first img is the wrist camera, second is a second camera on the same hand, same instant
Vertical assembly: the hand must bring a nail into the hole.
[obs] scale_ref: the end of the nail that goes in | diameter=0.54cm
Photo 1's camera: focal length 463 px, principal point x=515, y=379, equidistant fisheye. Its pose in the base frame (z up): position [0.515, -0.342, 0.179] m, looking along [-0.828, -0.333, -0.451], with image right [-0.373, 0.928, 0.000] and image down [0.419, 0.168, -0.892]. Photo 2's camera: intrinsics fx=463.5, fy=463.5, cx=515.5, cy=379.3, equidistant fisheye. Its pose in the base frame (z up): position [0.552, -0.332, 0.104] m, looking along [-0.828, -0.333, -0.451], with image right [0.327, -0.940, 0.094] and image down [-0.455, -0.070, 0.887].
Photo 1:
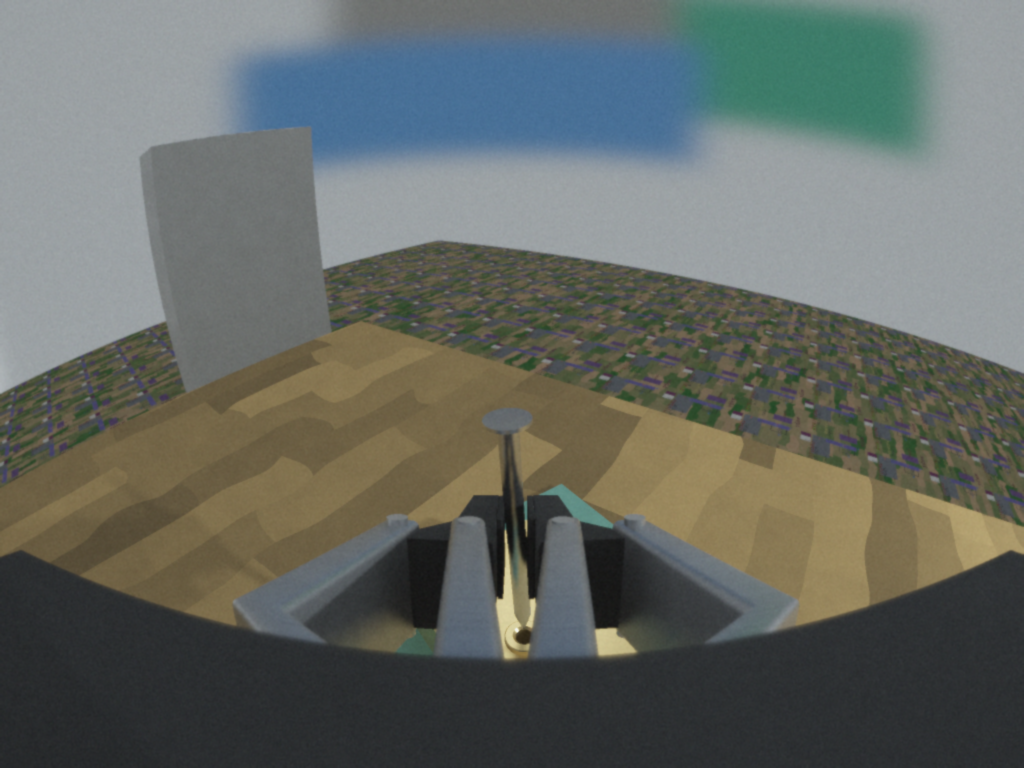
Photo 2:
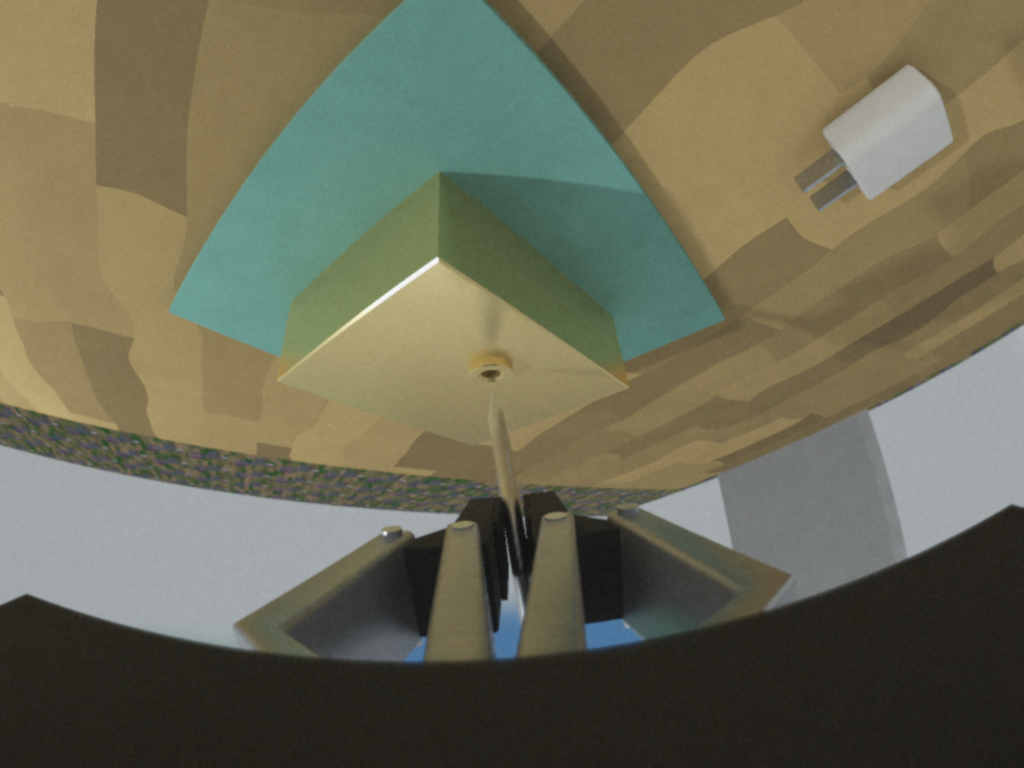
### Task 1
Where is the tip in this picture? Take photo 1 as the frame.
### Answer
x=523, y=628
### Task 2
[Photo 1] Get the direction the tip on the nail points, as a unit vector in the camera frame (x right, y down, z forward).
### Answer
[0.06, 0.93, 0.37]
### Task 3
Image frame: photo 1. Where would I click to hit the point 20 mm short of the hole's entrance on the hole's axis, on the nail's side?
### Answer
x=525, y=602
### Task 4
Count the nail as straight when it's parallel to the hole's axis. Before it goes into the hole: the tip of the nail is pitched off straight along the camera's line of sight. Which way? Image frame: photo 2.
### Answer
Toward the lens
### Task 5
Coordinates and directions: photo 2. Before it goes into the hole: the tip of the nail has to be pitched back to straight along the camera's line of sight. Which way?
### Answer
Away from the lens
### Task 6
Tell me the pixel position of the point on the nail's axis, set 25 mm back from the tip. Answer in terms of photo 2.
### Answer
x=505, y=472
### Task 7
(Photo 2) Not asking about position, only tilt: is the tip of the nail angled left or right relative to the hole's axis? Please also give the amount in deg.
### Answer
4 deg left
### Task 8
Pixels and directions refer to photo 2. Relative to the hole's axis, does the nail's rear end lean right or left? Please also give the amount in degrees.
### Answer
4 deg right
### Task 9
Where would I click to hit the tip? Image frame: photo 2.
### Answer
x=493, y=390
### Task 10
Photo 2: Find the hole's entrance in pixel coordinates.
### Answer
x=491, y=376
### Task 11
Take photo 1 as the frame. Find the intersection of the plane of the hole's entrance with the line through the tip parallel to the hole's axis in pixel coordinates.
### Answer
x=523, y=635
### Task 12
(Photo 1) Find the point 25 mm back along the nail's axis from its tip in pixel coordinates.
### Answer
x=519, y=578
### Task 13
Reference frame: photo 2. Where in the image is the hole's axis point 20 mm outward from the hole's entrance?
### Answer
x=496, y=438
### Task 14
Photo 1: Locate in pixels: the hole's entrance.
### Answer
x=524, y=635
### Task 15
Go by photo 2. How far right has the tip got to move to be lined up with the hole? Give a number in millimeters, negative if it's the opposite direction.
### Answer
-0.2
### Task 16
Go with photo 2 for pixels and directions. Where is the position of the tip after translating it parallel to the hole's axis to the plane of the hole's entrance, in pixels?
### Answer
x=492, y=375
